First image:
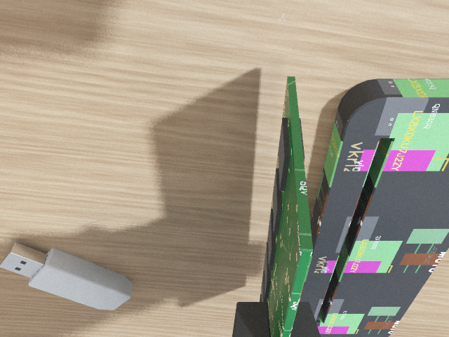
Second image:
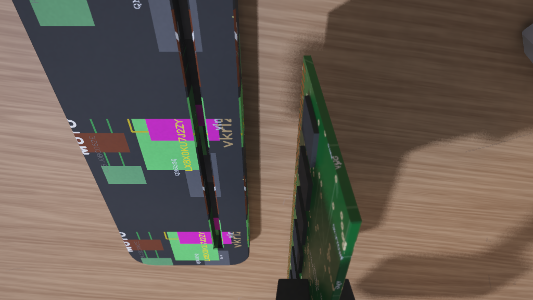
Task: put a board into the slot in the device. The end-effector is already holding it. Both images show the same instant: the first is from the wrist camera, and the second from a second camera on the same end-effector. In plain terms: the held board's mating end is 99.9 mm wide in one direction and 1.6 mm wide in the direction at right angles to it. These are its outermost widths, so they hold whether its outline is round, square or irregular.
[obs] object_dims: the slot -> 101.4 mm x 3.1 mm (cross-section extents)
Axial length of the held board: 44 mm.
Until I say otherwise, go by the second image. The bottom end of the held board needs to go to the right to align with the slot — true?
no

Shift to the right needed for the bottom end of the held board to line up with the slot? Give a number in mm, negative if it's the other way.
-27.4
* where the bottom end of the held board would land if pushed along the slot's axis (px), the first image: (271, 218)
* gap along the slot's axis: 2.2 mm
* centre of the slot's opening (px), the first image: (344, 255)
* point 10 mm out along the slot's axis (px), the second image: (198, 175)
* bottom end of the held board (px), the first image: (271, 223)
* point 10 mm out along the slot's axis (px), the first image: (351, 282)
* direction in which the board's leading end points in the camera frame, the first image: [0.07, -0.69, 0.72]
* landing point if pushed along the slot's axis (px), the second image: (294, 195)
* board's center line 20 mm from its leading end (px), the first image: (272, 284)
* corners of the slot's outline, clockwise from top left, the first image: (379, 143), (391, 143), (323, 322), (316, 322)
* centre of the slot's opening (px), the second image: (202, 148)
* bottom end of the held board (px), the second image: (295, 200)
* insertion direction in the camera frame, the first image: [0.00, -0.69, 0.72]

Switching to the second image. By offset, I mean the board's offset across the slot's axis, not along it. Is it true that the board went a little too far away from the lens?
Yes

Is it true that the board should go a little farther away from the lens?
No
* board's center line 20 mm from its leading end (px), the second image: (304, 258)
